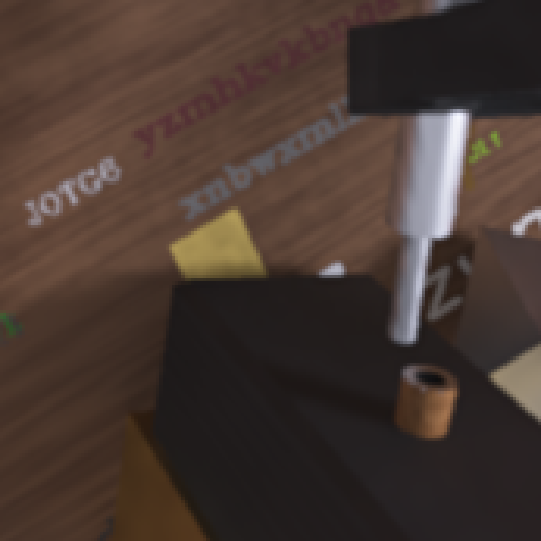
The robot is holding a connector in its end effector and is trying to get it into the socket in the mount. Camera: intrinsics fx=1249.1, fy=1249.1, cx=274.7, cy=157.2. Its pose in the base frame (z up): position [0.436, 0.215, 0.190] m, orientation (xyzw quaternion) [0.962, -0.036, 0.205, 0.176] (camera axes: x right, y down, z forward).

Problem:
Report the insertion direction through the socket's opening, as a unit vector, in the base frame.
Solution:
[-0.16, -0.99, 0.00]
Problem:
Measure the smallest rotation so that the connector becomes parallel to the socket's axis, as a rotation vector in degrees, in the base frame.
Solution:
[-1, 0, -3]
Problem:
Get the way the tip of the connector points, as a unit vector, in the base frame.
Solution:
[-0.10, -0.99, -0.02]
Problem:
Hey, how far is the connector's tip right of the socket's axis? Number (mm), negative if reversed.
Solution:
-5.2
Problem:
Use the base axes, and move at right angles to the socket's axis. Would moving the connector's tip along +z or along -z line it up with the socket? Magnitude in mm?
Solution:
8.5 mm +z
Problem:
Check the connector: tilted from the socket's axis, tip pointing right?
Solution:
yes
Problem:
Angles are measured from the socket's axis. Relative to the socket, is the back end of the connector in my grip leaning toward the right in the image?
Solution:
No
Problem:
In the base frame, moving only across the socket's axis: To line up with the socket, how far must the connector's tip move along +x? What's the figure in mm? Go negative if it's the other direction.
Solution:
0.3
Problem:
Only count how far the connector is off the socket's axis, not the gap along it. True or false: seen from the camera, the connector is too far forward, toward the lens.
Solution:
False
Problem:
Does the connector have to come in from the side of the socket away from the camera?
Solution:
Yes
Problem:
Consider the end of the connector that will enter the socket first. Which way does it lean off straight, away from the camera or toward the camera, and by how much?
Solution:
Away from the camera, 3°
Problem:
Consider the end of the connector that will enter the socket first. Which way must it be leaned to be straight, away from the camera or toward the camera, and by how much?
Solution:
Toward the camera, 3°
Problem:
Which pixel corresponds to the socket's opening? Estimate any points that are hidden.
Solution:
[430, 378]
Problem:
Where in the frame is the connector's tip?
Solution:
[400, 339]
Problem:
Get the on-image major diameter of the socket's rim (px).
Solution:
34
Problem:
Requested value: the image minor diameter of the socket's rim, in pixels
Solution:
14
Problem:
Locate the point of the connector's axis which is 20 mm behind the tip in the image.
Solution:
[420, 211]
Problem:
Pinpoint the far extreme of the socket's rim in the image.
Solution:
[431, 371]
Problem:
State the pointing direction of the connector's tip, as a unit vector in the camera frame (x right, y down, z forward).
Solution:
[-0.10, 0.94, 0.33]
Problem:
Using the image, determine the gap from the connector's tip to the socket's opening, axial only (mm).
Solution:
1.8
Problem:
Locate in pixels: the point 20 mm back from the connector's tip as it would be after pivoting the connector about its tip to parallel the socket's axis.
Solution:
[426, 210]
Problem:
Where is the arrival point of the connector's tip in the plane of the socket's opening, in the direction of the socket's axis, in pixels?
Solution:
[398, 350]
